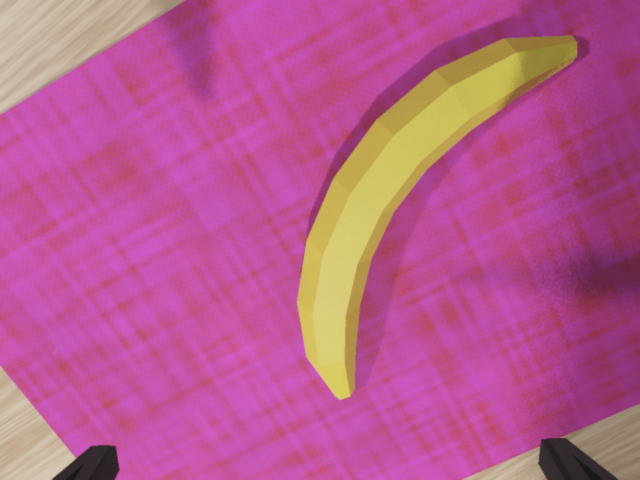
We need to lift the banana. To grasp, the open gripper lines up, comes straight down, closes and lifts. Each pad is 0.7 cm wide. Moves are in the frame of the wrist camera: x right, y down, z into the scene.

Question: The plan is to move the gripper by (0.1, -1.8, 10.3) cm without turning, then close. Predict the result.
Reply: It's held firmly, and lifts cleanly.
